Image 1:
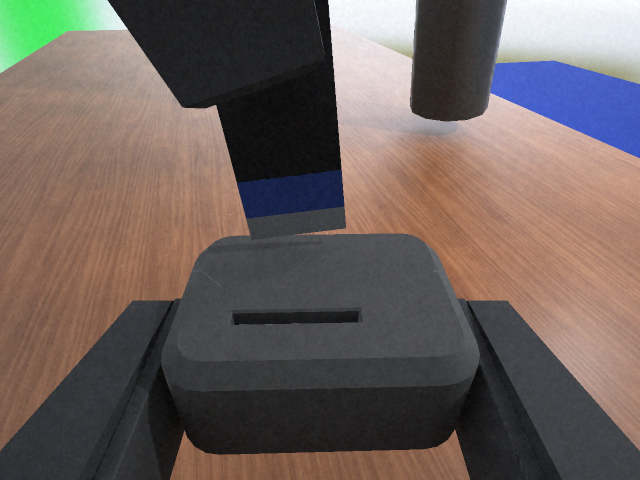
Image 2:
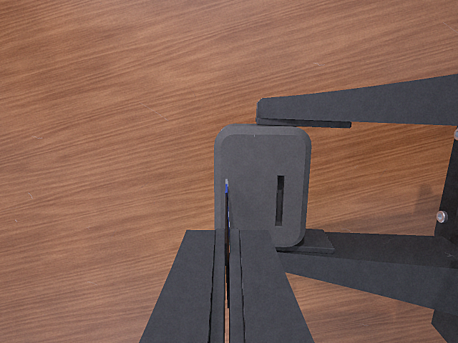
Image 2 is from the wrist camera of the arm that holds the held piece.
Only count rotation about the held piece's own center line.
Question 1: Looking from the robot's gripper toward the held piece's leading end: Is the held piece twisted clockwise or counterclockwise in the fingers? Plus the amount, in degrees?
Counterclockwise, 2 degrees
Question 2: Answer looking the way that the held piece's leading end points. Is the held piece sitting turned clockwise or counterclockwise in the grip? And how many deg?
Counterclockwise, 2 degrees
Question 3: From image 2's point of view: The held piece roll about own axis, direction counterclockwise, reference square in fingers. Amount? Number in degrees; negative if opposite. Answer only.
2
